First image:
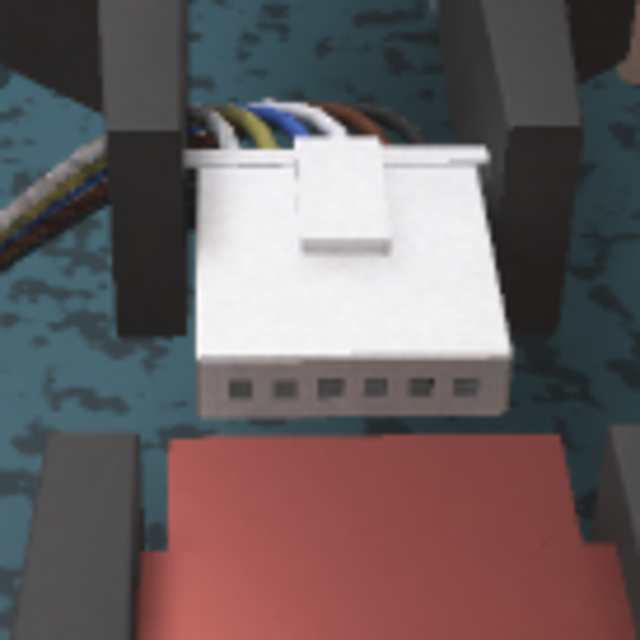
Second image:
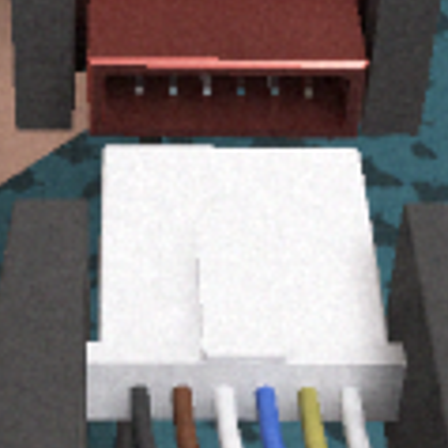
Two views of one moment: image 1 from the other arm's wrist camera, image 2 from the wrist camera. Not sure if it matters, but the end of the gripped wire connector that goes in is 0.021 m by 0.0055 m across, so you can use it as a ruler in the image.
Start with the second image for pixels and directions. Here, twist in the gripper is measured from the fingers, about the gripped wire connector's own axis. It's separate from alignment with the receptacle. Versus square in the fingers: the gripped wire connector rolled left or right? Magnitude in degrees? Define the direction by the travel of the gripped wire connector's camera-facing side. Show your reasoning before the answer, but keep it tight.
Across its leading end, its midline runs from (103, 169) to (355, 172)
Square in the fingers, that would run from (103, 169) to (355, 172)
So it's rolled about 0°
Answer: 0°

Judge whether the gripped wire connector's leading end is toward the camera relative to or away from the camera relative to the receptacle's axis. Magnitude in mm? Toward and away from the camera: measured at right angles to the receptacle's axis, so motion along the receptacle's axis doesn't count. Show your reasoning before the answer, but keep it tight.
The second image: leading end at (229, 170), receptacle at (224, 102)
The first image: leading end at (353, 388), receptacle at (361, 482)
Let g be the gap along the axis, d the offset away from the second image's camera, and s the offset to the right in the second image
s ≈ 0.0 mm
In the second image it looks 5.6 mm out along the axis: 0.62 g + 0.79 d = 5.6
In the first image it looks 6.3 mm out along the axis: 0.69 g - 0.71 d + 0.15 s = 6.3
Solving: g = 9.1 mm, d = 0.0 mm
Answer: 0.0 mm
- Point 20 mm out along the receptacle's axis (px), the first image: (344, 289)
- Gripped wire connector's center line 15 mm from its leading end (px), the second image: (237, 300)
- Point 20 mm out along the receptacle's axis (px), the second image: (235, 262)
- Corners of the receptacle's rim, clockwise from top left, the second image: (102, 73), (350, 76), (343, 130), (102, 127)
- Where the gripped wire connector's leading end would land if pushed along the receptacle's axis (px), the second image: (224, 102)
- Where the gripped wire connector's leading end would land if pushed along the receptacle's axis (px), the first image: (361, 482)
